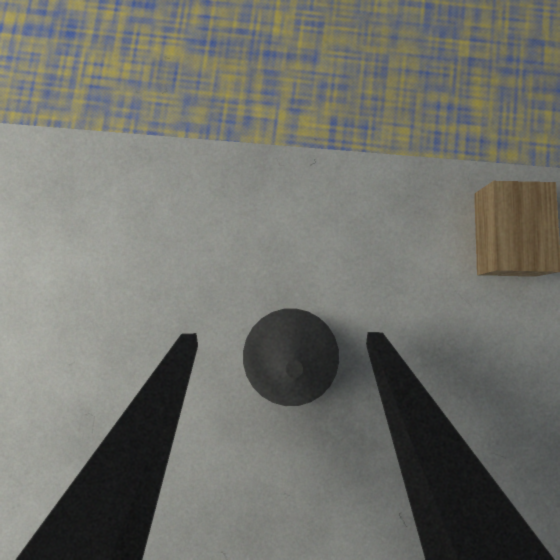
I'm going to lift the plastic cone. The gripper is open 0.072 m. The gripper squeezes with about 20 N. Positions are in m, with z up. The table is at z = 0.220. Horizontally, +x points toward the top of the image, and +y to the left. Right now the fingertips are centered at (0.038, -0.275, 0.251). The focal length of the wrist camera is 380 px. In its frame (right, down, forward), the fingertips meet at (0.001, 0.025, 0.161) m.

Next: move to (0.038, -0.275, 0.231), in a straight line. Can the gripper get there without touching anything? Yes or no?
Yes

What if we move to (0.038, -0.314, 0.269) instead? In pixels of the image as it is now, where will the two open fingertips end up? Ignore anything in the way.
(290, 341) and (482, 339)

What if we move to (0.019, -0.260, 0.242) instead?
(166, 383) and (328, 382)

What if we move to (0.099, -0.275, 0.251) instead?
(200, 201) and (363, 200)

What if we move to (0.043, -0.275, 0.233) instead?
(205, 327) and (358, 326)

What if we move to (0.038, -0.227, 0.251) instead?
(85, 338) and (254, 337)
